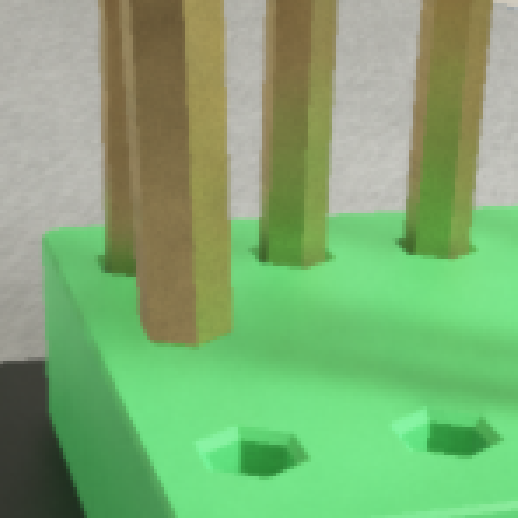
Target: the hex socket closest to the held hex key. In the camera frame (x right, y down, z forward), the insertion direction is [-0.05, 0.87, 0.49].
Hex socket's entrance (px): [252, 450]
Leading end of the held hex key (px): [186, 331]
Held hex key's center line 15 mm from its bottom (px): [179, 176]
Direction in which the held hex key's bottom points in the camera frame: [-0.01, 0.86, 0.52]
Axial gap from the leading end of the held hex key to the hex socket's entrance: 12.1 mm
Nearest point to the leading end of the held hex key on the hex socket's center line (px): [255, 336]

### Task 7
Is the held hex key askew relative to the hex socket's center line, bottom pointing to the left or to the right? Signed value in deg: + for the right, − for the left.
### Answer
2.3

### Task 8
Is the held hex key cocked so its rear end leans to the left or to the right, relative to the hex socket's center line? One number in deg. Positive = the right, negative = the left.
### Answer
-2.3

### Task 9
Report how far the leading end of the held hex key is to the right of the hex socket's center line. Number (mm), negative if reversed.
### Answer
-6.5

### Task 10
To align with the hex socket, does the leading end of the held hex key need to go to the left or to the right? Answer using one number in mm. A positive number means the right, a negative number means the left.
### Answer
6.5

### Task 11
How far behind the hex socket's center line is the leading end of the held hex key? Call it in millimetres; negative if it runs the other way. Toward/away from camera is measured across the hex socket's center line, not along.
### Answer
0.9

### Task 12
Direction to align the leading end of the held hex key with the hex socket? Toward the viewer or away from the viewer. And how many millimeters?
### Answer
0.9 mm toward
